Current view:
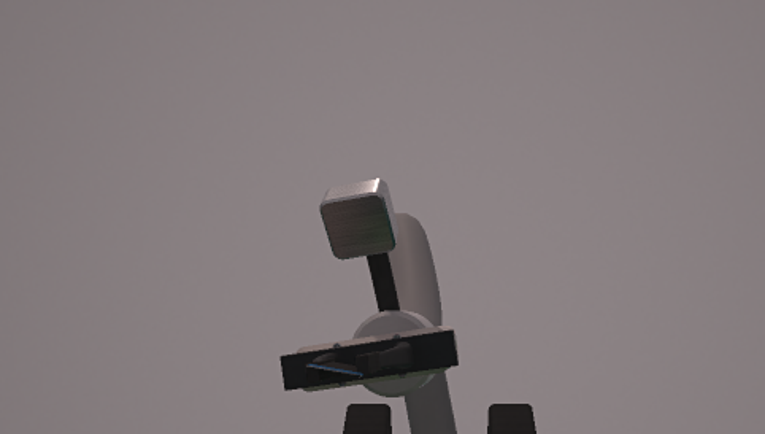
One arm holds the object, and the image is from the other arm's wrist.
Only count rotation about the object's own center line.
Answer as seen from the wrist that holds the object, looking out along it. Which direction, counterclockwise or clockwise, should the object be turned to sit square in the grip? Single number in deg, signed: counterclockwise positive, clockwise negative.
-19
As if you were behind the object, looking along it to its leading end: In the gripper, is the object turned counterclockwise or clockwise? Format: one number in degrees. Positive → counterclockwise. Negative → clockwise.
19
